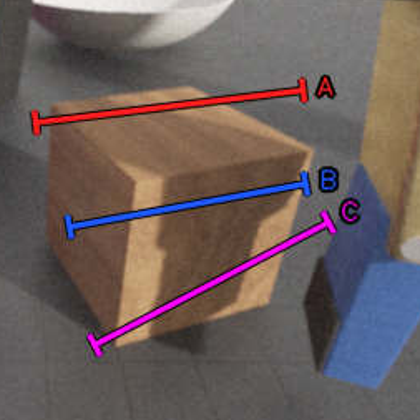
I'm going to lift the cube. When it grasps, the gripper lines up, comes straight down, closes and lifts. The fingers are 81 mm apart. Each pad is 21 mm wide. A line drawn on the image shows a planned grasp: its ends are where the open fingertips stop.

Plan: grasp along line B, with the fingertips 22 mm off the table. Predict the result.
It's held firmly, and lifts cleanly.
